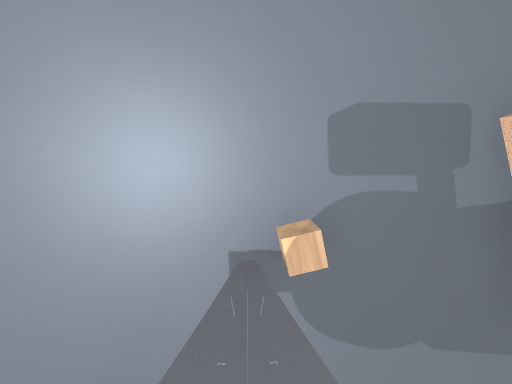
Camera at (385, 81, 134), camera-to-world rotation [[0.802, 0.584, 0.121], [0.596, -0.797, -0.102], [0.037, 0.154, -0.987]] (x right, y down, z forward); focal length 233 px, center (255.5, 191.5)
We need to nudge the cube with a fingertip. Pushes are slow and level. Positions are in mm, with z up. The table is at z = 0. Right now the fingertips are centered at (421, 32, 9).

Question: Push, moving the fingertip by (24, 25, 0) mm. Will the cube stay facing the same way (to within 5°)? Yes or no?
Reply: No

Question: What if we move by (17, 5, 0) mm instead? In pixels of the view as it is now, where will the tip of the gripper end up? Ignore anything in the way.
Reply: (275, 273)

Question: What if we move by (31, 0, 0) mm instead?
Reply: (289, 292)

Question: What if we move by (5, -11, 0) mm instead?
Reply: (242, 283)
